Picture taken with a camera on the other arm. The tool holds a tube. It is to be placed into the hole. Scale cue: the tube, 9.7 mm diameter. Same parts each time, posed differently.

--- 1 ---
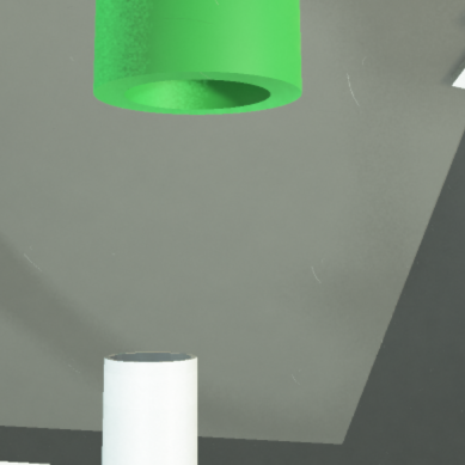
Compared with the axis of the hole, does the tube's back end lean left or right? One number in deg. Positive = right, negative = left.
0
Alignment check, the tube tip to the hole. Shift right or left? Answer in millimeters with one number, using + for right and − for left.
4.9
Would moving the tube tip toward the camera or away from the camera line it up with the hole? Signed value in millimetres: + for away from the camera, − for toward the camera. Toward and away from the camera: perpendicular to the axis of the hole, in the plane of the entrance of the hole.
1.7
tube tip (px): (150, 357)

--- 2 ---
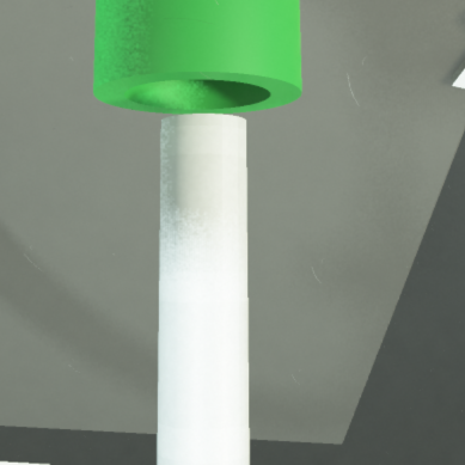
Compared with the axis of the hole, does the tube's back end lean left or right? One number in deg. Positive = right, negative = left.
0
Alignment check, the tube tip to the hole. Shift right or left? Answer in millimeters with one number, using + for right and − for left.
-0.7
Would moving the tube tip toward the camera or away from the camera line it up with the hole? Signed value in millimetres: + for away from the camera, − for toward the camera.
-0.6
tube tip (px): (203, 121)

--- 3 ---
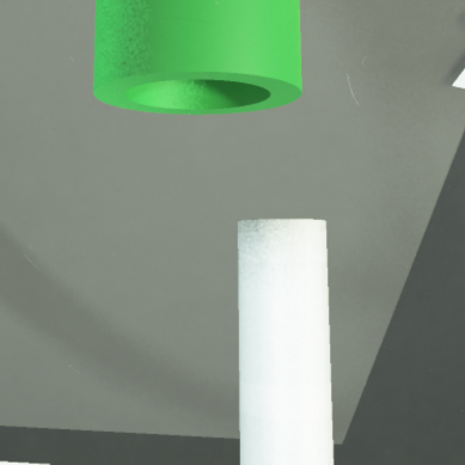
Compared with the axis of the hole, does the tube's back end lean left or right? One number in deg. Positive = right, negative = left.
0
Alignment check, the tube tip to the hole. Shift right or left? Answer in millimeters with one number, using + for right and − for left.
-9.3
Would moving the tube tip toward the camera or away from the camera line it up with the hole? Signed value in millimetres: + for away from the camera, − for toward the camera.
-0.8
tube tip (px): (281, 221)

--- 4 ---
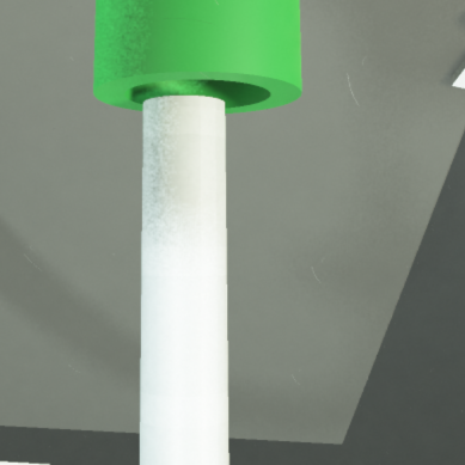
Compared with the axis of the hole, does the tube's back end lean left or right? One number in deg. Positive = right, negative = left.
0
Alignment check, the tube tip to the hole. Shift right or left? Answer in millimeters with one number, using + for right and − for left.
1.6
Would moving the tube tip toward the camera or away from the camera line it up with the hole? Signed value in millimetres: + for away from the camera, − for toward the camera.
-3.7
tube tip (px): (183, 103)

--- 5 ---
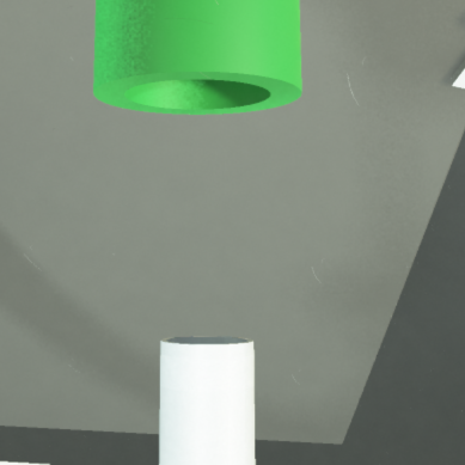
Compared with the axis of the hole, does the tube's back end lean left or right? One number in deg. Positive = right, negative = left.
0
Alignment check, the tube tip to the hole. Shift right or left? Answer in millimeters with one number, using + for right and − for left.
-1.0
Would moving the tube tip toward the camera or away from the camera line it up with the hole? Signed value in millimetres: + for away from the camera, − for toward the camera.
2.6
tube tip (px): (207, 340)

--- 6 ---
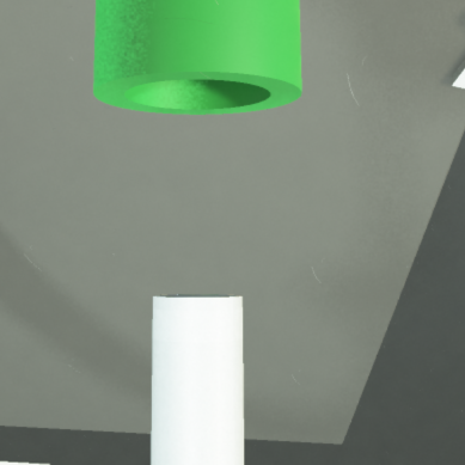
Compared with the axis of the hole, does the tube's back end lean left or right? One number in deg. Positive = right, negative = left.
0
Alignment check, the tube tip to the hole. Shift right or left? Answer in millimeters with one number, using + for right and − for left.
0.0
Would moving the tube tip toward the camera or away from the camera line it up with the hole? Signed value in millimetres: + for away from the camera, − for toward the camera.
0.0
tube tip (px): (197, 295)
